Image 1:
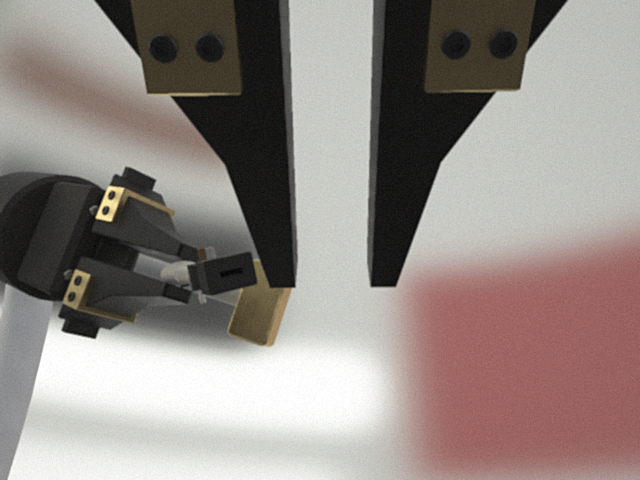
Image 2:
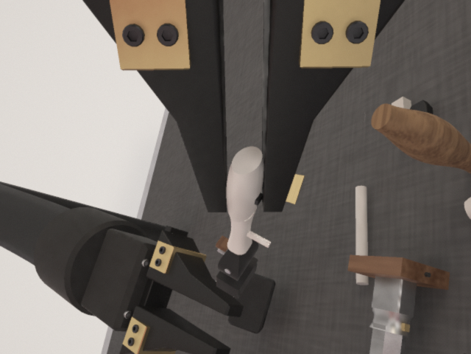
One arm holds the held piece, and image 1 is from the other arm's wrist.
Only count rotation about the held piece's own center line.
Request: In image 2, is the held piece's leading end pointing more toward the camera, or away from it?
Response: away
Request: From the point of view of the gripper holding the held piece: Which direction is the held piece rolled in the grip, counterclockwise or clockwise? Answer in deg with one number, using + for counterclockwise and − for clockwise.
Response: -31.3
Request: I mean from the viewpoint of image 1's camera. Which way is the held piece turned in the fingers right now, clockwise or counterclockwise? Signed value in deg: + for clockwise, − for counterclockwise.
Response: -31.3
